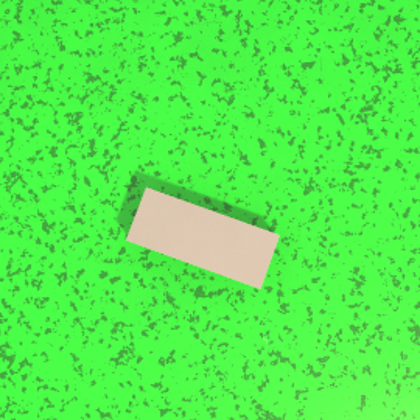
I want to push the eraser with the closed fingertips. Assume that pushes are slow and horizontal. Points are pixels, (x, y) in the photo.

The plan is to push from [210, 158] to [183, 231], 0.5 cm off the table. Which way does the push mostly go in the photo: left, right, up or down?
down

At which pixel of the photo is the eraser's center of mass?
[204, 239]

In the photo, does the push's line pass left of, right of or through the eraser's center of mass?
Left of it

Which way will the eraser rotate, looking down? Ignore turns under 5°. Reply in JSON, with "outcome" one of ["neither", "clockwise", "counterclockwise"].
{"outcome": "counterclockwise"}
